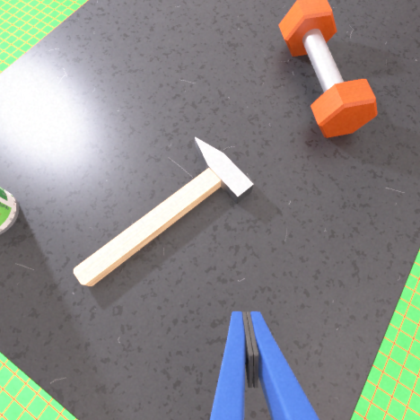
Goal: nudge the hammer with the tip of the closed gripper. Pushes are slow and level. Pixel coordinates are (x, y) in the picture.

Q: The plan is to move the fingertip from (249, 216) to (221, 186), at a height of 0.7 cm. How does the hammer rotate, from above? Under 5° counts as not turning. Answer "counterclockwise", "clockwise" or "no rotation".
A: no rotation
